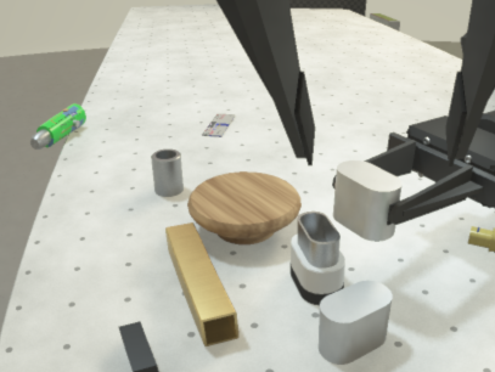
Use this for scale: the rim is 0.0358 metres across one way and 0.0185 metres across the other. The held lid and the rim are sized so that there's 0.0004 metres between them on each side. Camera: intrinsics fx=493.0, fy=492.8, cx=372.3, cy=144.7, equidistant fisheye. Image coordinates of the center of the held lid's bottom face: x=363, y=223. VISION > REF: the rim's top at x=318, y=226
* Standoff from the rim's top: 5.8 mm
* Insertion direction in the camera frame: [-0.09, 0.92, 0.39]
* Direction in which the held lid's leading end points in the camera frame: [-0.11, 0.92, 0.38]
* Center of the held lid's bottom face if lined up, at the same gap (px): x=318, y=218
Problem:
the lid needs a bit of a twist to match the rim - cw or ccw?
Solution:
cw
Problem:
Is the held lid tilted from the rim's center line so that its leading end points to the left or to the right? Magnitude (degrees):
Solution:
Left, 1.1°
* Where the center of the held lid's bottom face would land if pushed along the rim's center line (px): x=362, y=232
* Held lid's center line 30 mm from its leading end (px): x=368, y=176
